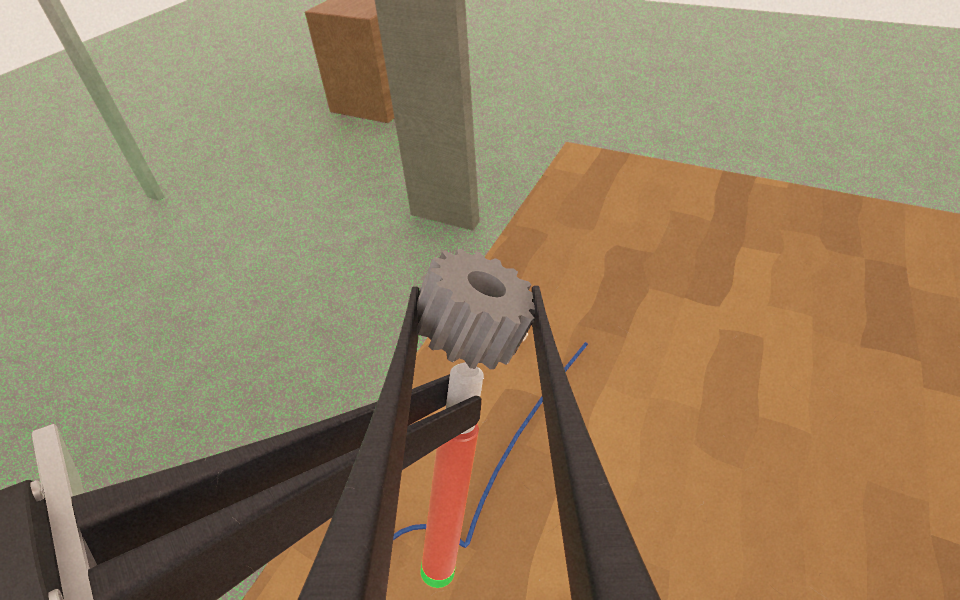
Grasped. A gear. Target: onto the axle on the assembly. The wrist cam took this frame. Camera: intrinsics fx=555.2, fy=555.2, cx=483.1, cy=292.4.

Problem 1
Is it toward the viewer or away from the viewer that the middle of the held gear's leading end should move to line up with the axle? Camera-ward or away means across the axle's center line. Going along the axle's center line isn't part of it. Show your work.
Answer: Leading end at [464, 329], axle at [467, 369]
Gap along the axis ≈ 17.9 mm
Pushed straight on, it lands at [458, 371]
Its miss has a component of 2.8 px toward the viewer
Scale that way ≈ 1.73 px/mm
Offset = 2.8 / 1.73 = 1.6 mm
Final answer: away
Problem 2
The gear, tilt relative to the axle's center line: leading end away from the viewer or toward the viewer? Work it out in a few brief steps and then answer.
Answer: If it were straight, the gear would be seen about 57° from end-on
It's seen about 55° from end-on
Its back end leans 57 - 55 = 2° toward the viewer, so its leading end points away from the viewer
Final answer: away
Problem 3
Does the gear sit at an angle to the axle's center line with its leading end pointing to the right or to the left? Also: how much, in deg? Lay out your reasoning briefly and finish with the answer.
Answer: Leading end at [464, 329]
10 mm back along its center line: [475, 306]
If it were straight, that would be at [468, 304]
The difference has a component of 7.9 px to the right
At about 3.04 px/mm, that's 7.9 / 3.04 = 2.6 mm
Its back end leans asin(2.6 / 10) = 15° that way, so its leading end points to the left
Final answer: left, 15 degrees
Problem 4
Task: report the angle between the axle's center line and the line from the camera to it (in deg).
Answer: 53 degrees
